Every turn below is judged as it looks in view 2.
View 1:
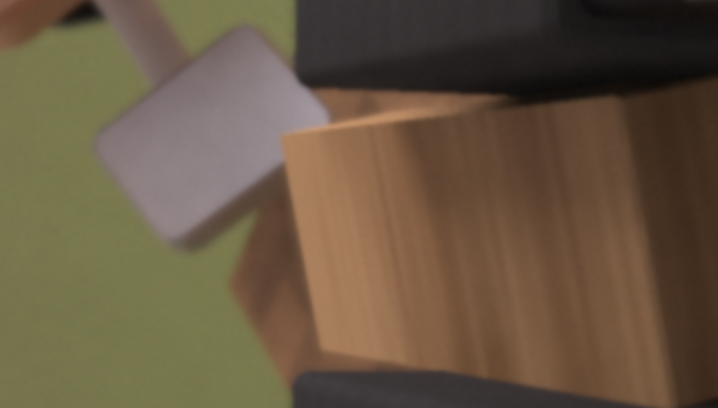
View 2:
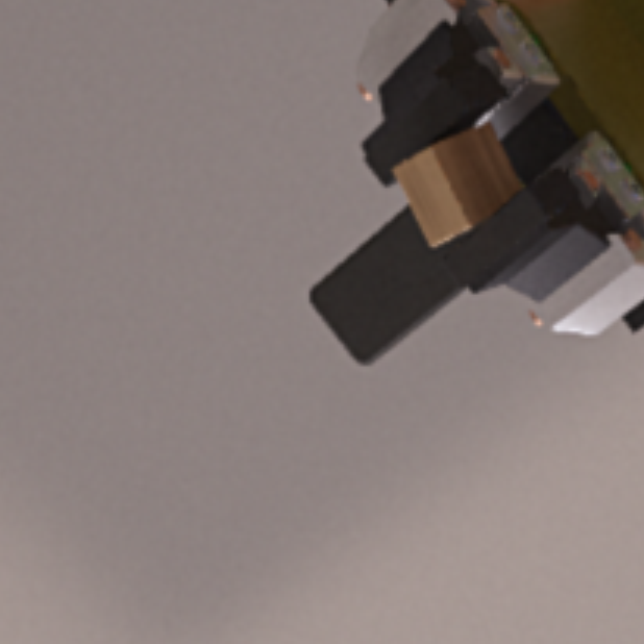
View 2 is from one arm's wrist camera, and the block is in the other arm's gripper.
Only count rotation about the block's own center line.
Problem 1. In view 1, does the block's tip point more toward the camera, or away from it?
Away
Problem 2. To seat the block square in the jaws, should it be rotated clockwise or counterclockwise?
Counterclockwise
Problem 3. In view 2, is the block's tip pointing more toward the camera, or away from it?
Toward
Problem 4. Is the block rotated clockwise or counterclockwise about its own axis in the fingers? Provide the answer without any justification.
Clockwise
